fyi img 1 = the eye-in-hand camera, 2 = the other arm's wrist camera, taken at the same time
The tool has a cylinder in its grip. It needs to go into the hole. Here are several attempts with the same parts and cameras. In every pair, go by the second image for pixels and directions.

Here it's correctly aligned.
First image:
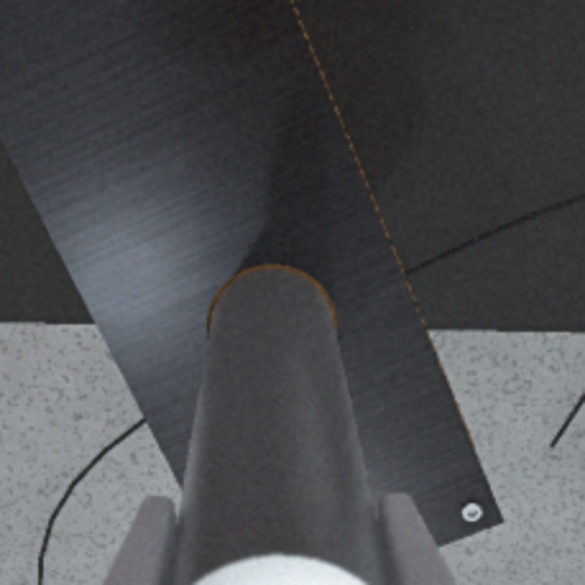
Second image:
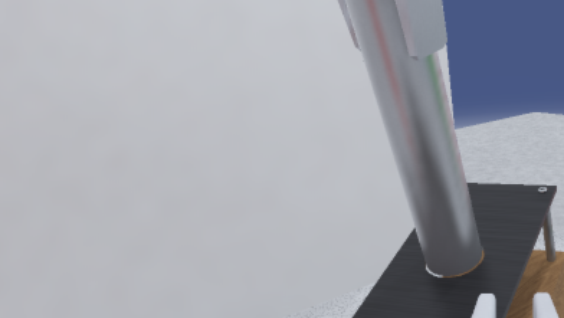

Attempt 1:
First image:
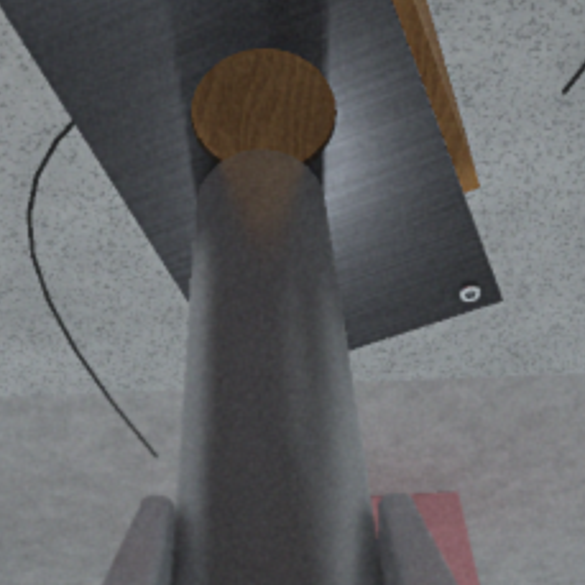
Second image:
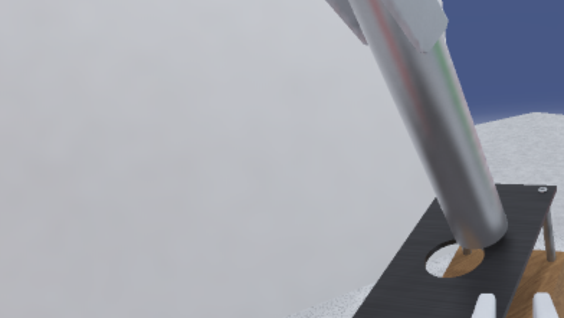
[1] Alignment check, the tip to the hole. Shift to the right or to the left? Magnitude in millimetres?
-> 14 mm left

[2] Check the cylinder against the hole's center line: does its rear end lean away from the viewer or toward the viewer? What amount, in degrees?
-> 5° toward

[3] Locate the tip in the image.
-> [481, 229]

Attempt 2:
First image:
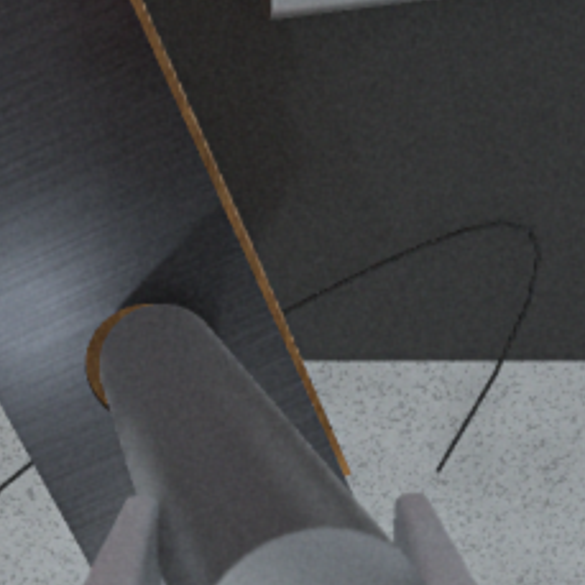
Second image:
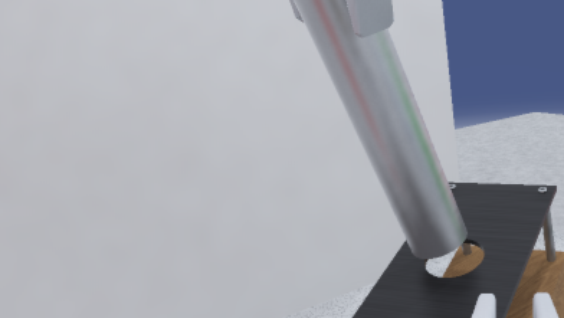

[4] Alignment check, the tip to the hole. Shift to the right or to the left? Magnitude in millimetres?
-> 4 mm right

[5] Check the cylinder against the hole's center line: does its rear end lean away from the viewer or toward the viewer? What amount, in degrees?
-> 5° away

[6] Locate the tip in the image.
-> [439, 240]

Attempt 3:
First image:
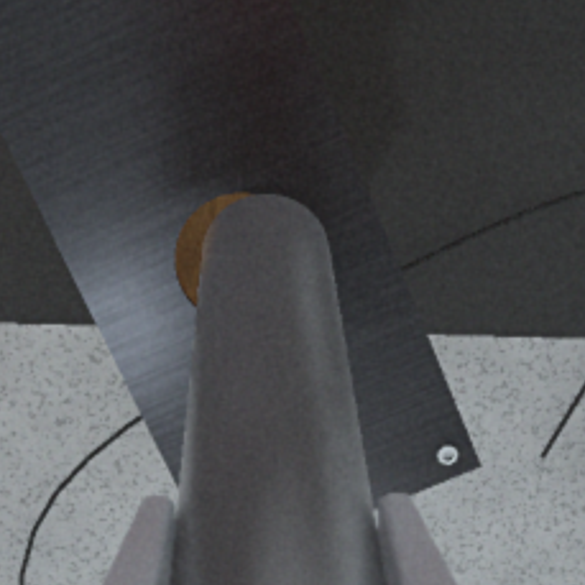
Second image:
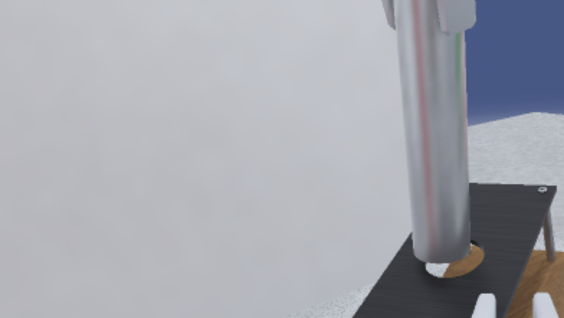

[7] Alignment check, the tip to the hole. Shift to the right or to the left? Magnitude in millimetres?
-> 4 mm right

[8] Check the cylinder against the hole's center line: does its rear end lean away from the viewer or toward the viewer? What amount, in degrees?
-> 9° away

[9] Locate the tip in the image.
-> [442, 250]

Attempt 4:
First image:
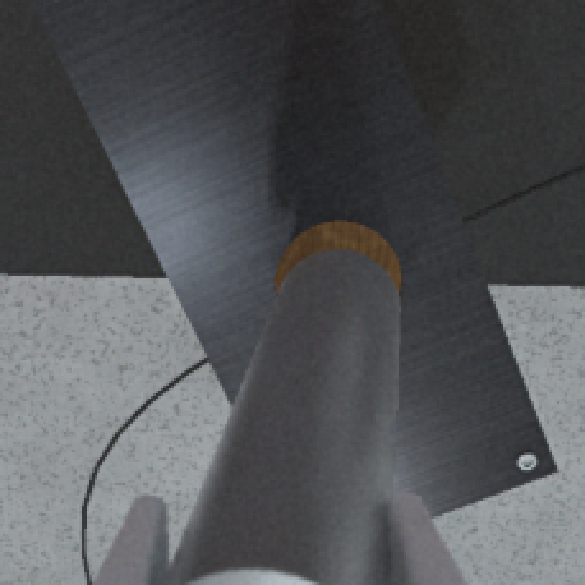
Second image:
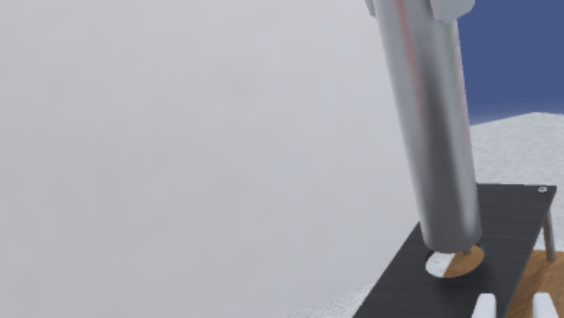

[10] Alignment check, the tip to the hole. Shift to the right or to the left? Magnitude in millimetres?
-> 2 mm left

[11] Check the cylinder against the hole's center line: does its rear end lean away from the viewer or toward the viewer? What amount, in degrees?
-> 5° toward

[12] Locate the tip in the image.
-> [452, 233]
